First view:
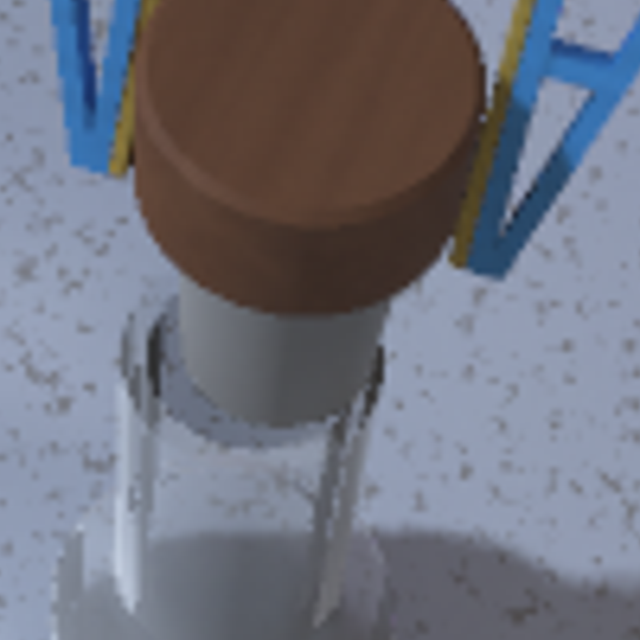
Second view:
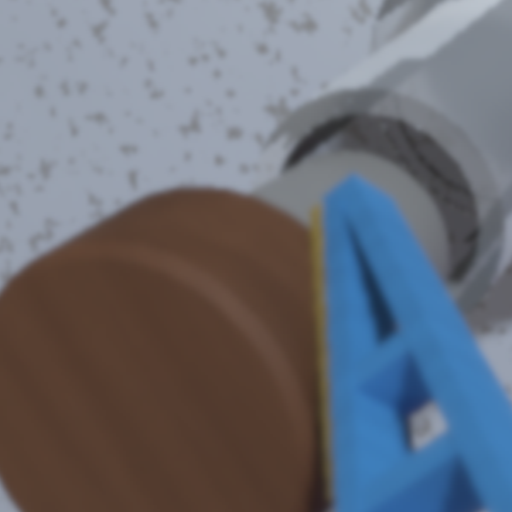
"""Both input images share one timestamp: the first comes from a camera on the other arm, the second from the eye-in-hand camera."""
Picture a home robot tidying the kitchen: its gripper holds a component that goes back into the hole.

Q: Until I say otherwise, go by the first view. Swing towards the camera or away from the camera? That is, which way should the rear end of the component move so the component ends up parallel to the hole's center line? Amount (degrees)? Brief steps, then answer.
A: Tip at x=279, y=341
30 mm back along its center line: x=299, y=177
If it were straight, that would be at x=302, y=166
The difference has a component of 10.7 px towards the camera
At about 8.74 px/mm, that's 10.7 / 8.74 = 1.2 mm
Its rear end leans asin(1.2 / 30) = 2° that way, so its tip points away from the camera
Answer: 2° away
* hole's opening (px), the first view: x=252, y=357
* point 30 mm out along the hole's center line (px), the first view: x=273, y=186
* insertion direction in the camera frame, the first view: [-0.06, 0.50, 0.86]
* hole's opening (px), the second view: x=374, y=217
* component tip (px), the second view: x=354, y=246
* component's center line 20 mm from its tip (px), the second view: x=272, y=314
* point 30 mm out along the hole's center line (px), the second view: x=256, y=331
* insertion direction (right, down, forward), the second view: [0.41, -0.34, 0.85]
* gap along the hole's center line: 2.9 mm
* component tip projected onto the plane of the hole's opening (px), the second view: x=364, y=237
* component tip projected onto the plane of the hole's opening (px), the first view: x=277, y=356
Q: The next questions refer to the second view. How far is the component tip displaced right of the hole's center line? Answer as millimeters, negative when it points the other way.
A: -1.0
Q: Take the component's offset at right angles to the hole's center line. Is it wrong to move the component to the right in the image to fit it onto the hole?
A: No
